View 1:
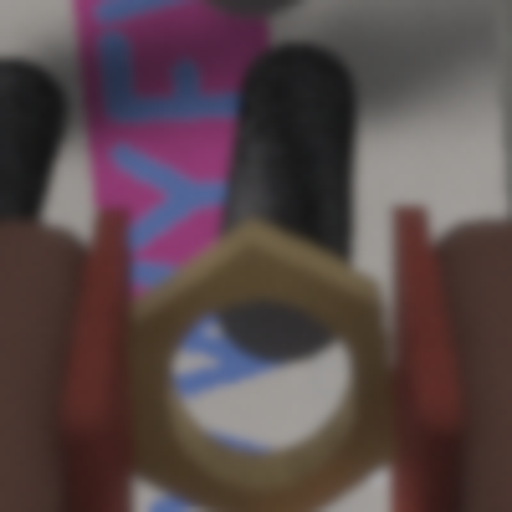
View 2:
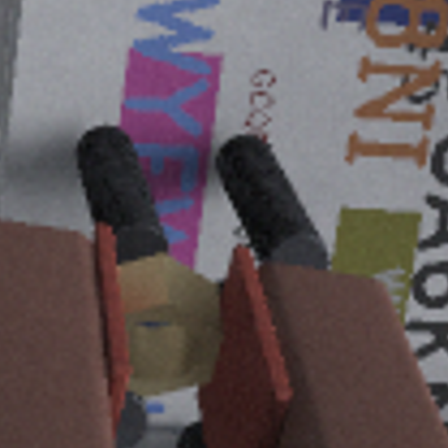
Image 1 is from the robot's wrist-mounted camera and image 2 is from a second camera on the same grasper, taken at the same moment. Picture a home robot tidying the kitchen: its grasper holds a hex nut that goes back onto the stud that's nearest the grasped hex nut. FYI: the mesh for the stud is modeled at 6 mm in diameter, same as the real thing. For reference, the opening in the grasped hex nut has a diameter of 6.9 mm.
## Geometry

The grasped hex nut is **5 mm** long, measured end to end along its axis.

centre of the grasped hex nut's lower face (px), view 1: [261, 360]
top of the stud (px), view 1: [280, 305]
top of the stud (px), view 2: [137, 257]
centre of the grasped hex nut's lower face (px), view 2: [152, 298]
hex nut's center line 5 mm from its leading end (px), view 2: [156, 350]
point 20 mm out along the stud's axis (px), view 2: [185, 409]
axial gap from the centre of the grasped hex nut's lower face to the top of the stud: 0.0051 m
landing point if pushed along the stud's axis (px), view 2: [142, 264]
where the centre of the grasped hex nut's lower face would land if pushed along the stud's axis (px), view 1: [268, 291]
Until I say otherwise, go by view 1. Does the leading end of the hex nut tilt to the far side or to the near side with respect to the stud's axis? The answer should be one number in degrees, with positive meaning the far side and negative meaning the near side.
19
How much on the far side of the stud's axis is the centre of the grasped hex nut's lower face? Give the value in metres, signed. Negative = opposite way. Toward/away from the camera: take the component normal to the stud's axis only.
-0.0006
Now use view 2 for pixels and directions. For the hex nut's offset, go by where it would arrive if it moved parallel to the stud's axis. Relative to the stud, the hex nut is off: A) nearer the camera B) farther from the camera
B
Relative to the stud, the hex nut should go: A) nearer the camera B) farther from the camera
A
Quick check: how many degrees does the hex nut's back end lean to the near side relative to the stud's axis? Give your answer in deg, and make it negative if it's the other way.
-15
